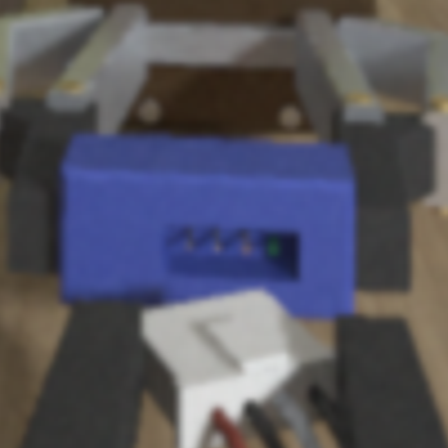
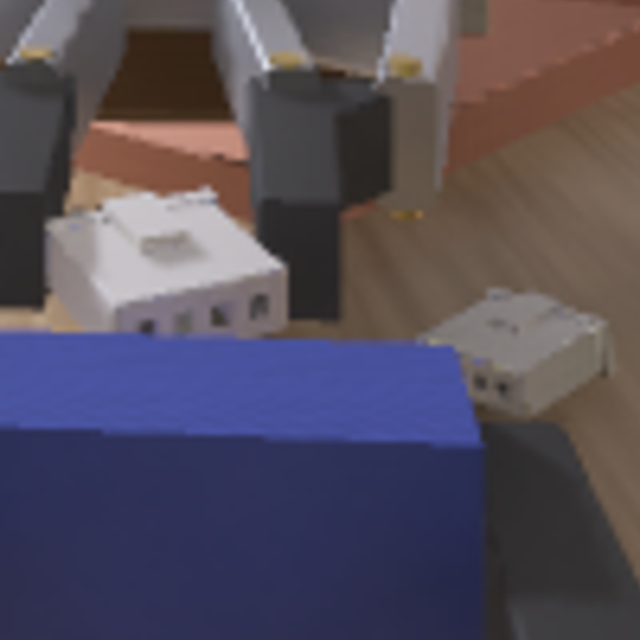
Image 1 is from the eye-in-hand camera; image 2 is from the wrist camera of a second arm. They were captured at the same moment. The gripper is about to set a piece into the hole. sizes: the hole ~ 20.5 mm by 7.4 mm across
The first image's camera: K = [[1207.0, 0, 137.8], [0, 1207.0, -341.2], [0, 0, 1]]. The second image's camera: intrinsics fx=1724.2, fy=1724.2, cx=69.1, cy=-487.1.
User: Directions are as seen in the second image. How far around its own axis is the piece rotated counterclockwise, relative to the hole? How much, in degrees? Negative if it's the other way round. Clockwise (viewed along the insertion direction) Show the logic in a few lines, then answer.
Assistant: Across its leading end, its midline runs from (114, 339) to (289, 299)
Matched to the hole, that would run from (114, 339) to (289, 299)
So it's rolled about 0°
=> 0
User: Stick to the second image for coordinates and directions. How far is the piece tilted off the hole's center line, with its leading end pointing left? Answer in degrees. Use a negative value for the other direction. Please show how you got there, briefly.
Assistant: Leading end at (203, 318)
10 mm back along its center line: (160, 274)
If it were straight, that would be at (203, 272)
The difference has a component of 43.1 px left
At about 9.41 px/mm, that's 43.1 / 9.41 = 4.6 mm
Its rear end leans asin(4.6 / 10) = 27° that way, so its leading end points right
=> -27
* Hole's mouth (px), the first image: (231, 253)
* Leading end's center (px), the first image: (196, 327)
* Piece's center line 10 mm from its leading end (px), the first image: (230, 364)
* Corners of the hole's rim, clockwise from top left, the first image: (162, 224), (301, 231), (300, 282), (161, 275)
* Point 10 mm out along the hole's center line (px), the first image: (230, 285)
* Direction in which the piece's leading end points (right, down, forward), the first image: [-0.38, 0.05, 0.92]
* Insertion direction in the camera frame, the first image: [0.09, 0.04, 1.00]
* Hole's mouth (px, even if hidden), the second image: (155, 451)
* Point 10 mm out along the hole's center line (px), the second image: (157, 389)
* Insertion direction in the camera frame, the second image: [-0.07, 0.03, -1.00]
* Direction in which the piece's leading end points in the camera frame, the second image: [0.39, 0.05, -0.92]
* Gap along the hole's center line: 22.8 mm
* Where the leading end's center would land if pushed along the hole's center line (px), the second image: (204, 448)
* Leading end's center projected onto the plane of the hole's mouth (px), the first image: (202, 249)
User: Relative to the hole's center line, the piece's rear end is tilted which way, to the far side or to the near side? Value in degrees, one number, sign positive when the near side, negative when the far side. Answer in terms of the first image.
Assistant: +2
